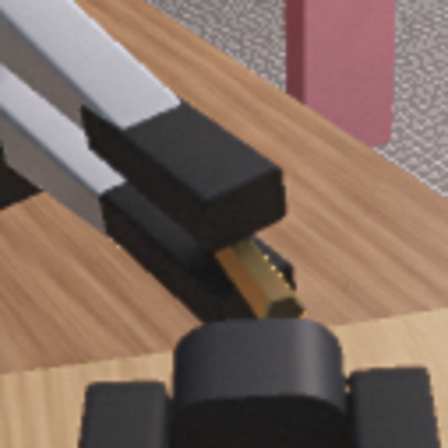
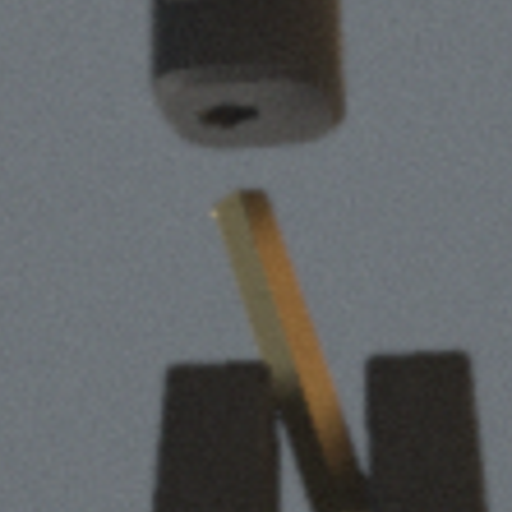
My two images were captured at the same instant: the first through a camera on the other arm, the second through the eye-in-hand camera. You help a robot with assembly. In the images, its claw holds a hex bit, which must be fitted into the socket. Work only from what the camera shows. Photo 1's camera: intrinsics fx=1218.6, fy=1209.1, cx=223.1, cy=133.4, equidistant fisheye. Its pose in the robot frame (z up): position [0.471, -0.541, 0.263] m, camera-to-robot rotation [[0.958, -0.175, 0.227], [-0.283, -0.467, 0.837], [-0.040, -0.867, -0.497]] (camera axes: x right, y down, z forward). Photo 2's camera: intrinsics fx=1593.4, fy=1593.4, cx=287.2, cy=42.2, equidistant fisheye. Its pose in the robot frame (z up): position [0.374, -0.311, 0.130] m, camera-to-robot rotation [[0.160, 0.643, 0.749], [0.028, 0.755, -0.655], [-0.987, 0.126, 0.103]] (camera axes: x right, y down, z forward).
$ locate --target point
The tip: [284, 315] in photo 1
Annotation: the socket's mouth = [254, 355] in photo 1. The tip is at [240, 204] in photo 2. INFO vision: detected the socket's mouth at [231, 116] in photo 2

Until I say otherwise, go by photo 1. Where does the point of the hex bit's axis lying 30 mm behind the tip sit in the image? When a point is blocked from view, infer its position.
[232, 246]
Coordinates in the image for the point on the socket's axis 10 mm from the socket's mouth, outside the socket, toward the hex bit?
[253, 309]
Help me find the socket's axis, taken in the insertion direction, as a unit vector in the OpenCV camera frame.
[-0.02, 0.53, -0.85]
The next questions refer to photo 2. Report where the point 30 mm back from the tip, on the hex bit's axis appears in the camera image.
[319, 439]
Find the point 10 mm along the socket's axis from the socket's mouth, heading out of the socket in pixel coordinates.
[233, 205]
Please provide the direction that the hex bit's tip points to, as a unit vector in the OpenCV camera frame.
[-0.27, -0.72, 0.64]
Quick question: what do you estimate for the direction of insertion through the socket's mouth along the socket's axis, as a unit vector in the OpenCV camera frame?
[-0.03, -0.92, 0.40]
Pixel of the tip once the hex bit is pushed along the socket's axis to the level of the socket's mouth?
[238, 130]
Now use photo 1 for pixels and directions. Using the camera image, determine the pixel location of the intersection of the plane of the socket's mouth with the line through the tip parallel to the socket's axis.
[286, 355]
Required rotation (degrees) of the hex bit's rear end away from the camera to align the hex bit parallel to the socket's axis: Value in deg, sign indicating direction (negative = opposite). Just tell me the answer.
-17
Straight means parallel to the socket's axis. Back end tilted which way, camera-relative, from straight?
Away from the camera.
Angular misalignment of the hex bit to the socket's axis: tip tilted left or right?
Right
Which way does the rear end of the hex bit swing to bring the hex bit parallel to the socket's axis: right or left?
Right
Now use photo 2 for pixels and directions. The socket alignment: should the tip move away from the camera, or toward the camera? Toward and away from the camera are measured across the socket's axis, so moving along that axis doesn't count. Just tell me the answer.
Toward
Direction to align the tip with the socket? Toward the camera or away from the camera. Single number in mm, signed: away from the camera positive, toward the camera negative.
-4.3
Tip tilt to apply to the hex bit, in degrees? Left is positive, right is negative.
-14°
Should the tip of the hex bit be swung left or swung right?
It should be swung right.
